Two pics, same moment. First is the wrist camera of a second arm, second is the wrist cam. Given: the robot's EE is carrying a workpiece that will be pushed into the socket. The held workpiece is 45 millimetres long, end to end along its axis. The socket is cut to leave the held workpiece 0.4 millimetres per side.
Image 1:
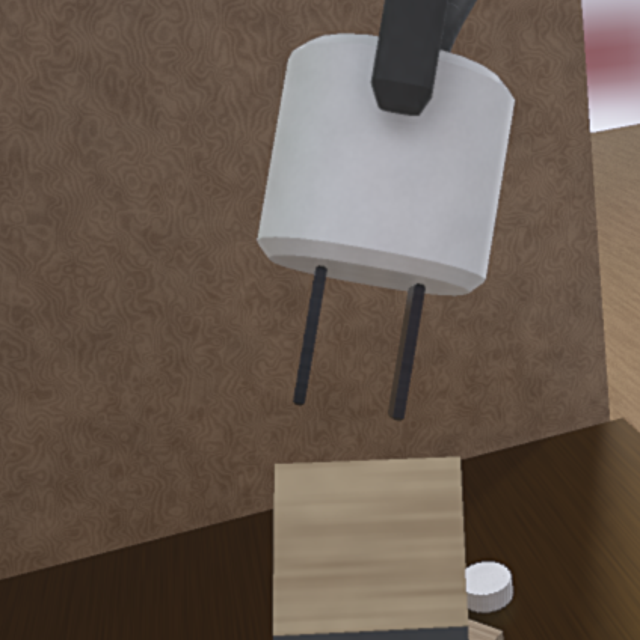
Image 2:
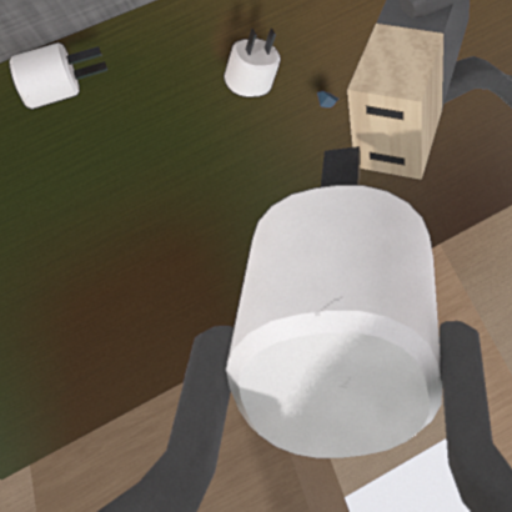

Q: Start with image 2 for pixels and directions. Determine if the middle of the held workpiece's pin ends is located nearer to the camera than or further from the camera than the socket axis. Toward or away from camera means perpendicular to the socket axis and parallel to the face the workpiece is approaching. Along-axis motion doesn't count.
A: Further
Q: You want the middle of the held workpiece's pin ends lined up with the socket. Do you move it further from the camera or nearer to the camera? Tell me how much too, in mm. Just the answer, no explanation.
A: 4.2 mm nearer
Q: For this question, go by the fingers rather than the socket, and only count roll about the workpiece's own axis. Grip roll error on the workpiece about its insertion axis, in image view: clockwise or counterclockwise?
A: counterclockwise
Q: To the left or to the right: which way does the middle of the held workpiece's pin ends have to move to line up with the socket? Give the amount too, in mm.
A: 3.7 mm right
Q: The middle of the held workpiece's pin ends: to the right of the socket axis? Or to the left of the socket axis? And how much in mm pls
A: 3.7 mm left
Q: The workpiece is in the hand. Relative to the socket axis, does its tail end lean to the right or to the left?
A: Right
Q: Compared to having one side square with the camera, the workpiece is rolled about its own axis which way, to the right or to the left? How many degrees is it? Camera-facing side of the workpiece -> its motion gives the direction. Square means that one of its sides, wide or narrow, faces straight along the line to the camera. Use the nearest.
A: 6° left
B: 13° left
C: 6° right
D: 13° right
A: B
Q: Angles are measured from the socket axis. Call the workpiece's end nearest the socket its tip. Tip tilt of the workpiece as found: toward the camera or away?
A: As found, the tip is tilted 15° away from the camera.
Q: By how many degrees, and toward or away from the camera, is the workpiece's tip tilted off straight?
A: 15 degrees, away from the camera.
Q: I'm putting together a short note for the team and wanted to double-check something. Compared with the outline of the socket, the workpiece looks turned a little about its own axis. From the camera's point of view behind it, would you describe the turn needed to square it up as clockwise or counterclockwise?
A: Clockwise
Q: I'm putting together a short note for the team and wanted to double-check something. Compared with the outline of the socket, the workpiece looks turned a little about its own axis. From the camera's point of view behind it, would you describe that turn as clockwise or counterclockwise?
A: Counterclockwise
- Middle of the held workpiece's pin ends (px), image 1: (347, 411)
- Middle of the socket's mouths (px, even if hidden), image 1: (370, 470)
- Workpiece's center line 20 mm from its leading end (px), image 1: (372, 260)
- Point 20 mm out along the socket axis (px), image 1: (367, 316)
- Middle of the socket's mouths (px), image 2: (386, 136)
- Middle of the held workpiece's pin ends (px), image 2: (349, 177)
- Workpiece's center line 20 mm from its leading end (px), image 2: (344, 259)
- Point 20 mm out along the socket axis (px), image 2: (355, 223)
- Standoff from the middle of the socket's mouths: 8.6 mm
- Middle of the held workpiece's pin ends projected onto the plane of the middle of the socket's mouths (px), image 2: (362, 143)
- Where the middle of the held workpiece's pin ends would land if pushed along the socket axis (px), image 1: (348, 477)
